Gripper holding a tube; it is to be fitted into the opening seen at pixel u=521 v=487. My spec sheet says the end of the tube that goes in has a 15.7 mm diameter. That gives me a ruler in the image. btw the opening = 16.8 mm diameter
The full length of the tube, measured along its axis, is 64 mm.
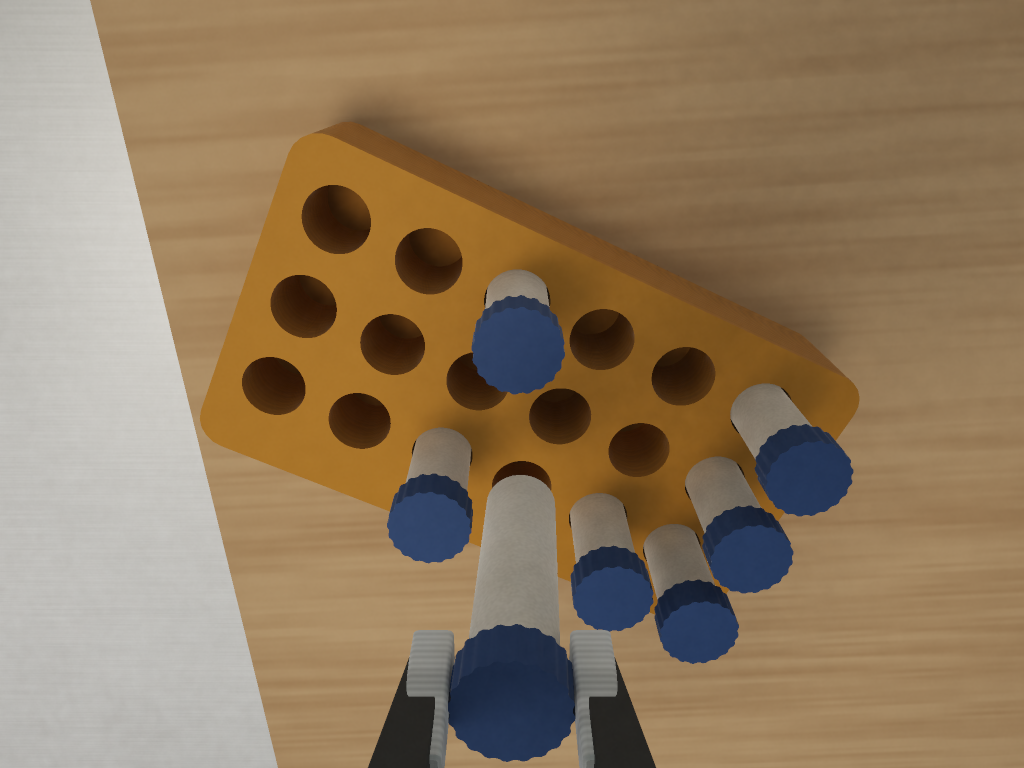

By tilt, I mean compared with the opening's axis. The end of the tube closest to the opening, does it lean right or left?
It leans right.

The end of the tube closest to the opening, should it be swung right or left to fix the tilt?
It should be swung left.

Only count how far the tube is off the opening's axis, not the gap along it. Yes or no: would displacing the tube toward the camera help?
No

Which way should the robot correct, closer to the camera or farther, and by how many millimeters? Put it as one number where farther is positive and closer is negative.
+16 mm

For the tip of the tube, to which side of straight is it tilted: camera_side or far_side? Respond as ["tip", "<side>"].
["tip", "far_side"]

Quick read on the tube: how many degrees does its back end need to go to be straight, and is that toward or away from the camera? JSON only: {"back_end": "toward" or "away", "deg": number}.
{"back_end": "away", "deg": 3}
